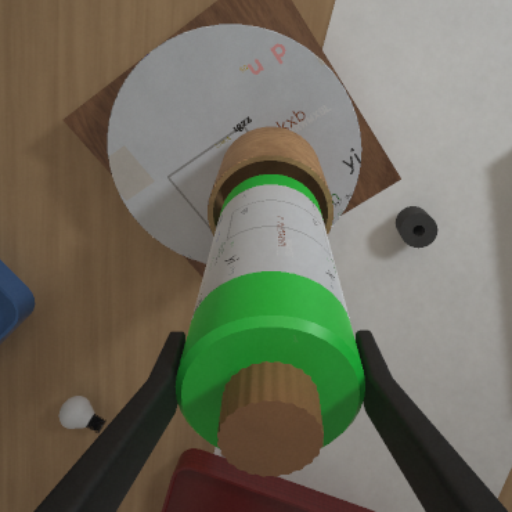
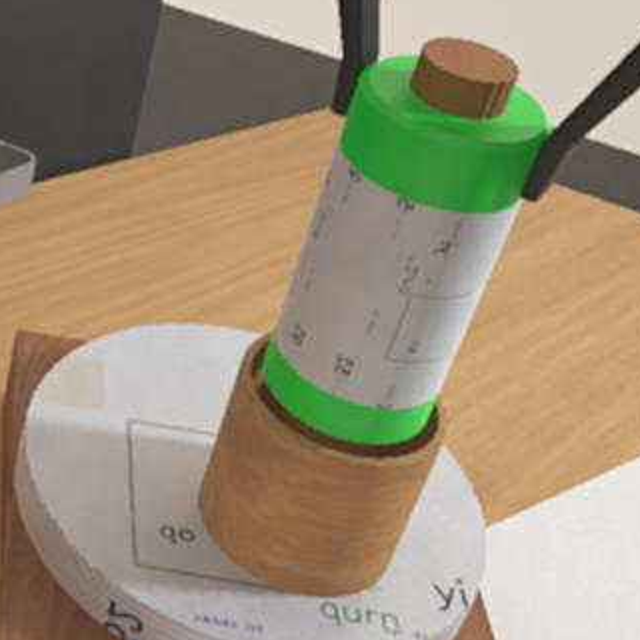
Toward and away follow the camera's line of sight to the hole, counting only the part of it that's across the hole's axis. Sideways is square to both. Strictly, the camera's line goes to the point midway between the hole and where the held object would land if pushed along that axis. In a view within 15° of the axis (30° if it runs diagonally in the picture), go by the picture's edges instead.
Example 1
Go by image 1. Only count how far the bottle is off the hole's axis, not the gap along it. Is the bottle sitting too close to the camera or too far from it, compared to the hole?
Too far

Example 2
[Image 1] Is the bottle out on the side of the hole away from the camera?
Yes

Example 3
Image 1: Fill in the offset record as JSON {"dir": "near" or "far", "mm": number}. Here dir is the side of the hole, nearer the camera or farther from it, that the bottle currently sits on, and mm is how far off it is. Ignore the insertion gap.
{"dir": "far", "mm": 2}
